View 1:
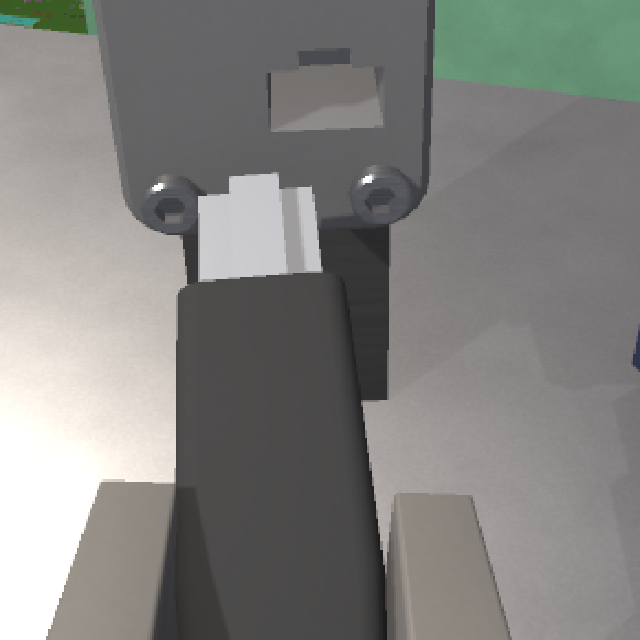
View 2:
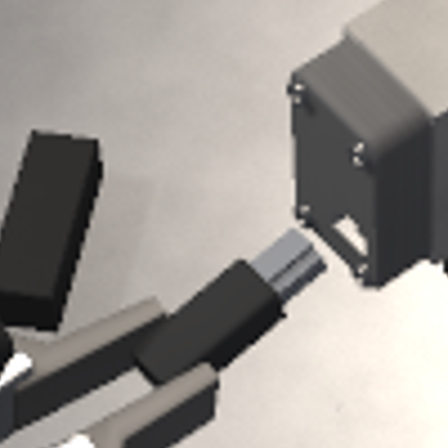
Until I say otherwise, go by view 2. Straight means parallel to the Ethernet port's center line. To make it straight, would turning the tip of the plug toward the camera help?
No
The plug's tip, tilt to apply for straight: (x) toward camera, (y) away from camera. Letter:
y
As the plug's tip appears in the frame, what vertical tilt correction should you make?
Tip tilted down
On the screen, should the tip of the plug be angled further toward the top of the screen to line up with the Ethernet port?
No
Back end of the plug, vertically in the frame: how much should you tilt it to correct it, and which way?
6°, up
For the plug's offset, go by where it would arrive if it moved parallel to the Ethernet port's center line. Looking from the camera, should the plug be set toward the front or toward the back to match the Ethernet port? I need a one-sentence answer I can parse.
It should be set toward the front.
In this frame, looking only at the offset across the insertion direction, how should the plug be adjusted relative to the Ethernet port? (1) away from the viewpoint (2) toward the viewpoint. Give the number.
2
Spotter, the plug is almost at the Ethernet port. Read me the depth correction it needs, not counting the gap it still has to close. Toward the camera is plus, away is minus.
+11.9 mm
